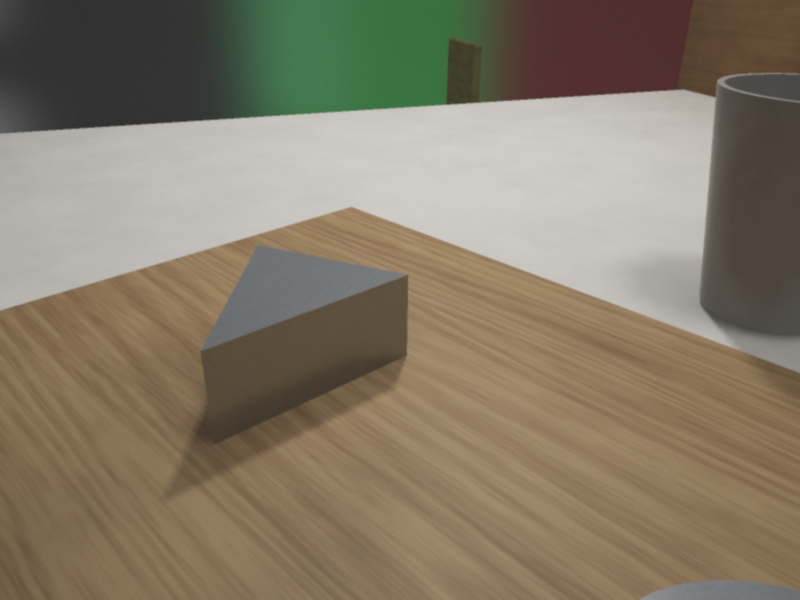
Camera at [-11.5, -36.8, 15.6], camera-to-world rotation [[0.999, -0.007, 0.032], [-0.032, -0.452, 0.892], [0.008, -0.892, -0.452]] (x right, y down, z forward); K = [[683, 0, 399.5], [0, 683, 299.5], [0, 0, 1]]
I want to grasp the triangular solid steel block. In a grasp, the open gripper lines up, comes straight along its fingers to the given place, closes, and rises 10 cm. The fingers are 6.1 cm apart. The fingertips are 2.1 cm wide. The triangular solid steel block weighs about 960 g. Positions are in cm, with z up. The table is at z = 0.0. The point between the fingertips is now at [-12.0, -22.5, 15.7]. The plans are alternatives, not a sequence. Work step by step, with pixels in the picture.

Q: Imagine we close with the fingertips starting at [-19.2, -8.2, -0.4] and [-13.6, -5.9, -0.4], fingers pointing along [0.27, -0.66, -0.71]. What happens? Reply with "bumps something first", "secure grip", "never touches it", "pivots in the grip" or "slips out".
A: Open fingertips: [216, 330] and [337, 307]
Their height above the table: -0.4 cm
Way in: a finger hits the table at [204, 308].
Answer: bumps something first

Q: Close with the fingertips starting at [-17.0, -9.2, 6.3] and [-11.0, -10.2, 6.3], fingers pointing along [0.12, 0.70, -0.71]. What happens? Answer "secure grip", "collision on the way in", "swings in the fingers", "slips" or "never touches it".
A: Open fingertips: [247, 202] and [391, 210]
Their height above the table: 6.3 cm
Way in: clear.
Between the pads: nothing. They close 2.3 cm to the side of it.
Answer: never touches it
